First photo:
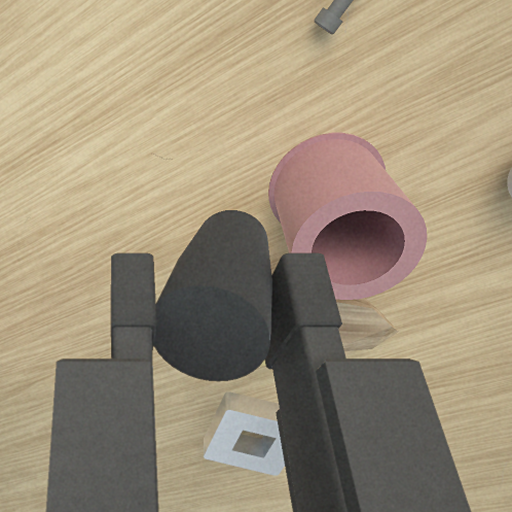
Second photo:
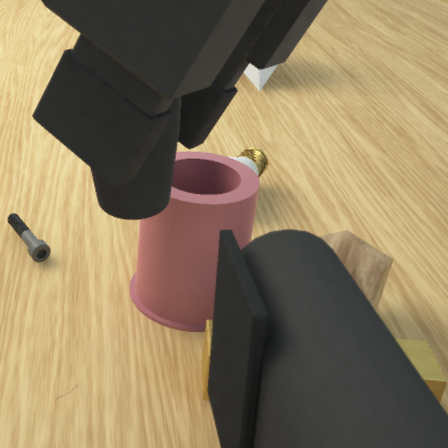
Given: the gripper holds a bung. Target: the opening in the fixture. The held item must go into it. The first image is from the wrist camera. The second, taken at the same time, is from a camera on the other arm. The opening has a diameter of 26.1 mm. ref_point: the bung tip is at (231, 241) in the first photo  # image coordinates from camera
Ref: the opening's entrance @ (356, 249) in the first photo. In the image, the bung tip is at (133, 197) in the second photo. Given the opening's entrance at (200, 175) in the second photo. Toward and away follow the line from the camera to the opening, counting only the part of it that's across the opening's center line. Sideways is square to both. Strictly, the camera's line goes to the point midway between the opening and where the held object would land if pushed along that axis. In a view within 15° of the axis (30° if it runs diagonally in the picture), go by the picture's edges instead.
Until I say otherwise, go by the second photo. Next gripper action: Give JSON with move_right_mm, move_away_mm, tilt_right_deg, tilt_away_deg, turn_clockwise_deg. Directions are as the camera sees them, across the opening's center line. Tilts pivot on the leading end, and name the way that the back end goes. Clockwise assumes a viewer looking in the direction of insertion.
{"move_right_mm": 19.4, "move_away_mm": 33.1, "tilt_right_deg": 4, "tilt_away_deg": 9, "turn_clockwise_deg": 0}
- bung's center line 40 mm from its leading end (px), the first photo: (210, 323)
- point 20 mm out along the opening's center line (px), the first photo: (376, 287)
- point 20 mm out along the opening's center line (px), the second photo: (207, 118)
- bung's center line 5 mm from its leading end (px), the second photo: (133, 182)
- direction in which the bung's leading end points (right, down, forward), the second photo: [0.07, 0.83, 0.55]
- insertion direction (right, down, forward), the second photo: [-0.03, 0.90, 0.43]
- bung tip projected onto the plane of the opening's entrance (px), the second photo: (132, 221)
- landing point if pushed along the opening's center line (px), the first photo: (230, 229)
